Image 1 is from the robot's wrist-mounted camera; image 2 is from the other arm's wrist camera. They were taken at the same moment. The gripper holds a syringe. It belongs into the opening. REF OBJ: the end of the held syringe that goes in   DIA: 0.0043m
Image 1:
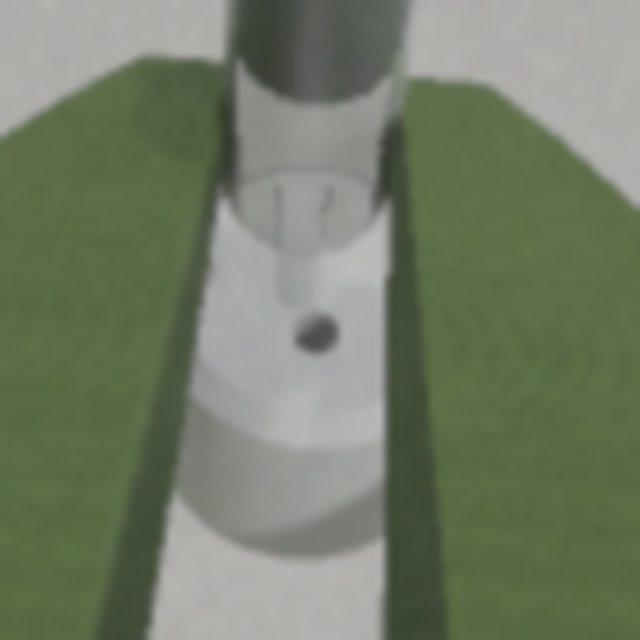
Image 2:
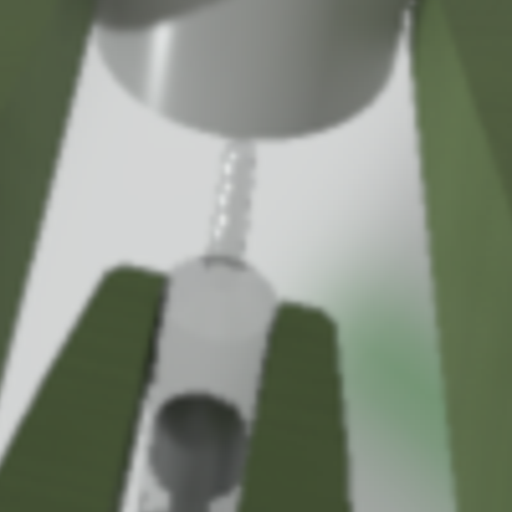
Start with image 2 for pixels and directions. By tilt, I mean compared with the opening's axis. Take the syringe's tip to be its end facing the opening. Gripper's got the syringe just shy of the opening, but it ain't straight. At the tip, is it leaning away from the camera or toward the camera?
Away
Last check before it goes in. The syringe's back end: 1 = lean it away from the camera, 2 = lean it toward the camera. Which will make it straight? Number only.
1
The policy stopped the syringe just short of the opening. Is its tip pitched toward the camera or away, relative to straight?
Its tip is pitched away from the camera.
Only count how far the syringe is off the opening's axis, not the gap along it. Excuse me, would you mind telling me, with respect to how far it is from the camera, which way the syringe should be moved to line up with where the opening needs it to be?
Farther from the camera
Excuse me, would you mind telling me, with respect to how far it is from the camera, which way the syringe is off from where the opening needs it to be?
Too near the camera
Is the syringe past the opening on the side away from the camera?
No
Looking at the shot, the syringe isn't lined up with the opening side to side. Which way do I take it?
Left
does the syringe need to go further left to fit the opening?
yes
